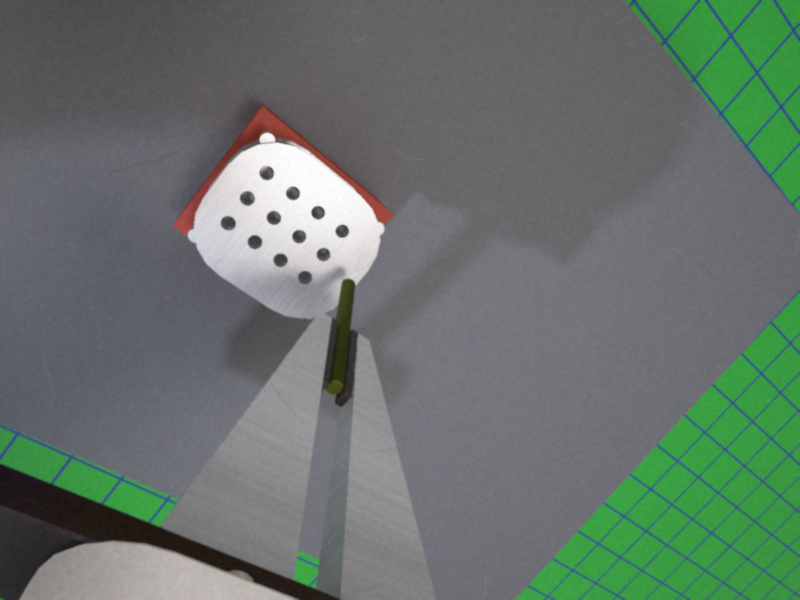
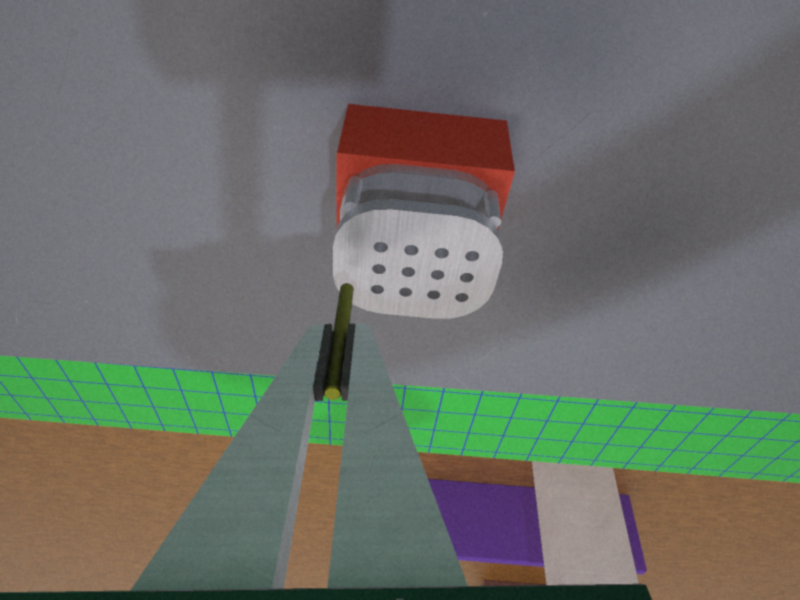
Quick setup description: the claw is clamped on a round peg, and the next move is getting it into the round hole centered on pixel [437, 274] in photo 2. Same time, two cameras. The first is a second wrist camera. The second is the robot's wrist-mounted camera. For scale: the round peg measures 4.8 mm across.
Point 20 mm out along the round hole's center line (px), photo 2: (437, 316)
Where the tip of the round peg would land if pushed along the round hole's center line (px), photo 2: (350, 264)
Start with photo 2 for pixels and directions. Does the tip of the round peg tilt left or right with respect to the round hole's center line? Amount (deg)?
Left, 2°
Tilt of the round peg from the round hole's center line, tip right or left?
Left
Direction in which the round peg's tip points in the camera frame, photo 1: [-0.01, -0.52, 0.85]
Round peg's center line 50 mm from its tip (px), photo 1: (335, 376)
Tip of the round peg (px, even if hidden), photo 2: (347, 288)
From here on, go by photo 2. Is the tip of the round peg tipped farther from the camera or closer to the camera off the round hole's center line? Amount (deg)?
Farther, 16°
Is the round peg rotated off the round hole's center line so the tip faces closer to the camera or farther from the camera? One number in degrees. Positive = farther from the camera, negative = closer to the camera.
+16
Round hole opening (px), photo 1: (273, 217)
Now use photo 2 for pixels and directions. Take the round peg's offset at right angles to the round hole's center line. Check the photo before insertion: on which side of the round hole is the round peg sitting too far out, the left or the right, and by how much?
The left, 32 mm
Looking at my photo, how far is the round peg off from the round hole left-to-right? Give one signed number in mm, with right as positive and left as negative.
-32 mm
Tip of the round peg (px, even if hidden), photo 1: (348, 283)
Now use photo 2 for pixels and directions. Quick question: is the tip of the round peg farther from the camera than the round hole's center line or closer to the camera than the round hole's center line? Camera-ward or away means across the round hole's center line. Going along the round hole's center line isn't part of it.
Closer
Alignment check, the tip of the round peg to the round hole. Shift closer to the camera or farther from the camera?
Farther
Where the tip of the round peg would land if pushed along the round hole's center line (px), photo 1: (343, 273)
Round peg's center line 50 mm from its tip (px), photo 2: (334, 381)
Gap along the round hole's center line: 12 mm
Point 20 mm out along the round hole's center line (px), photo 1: (274, 231)
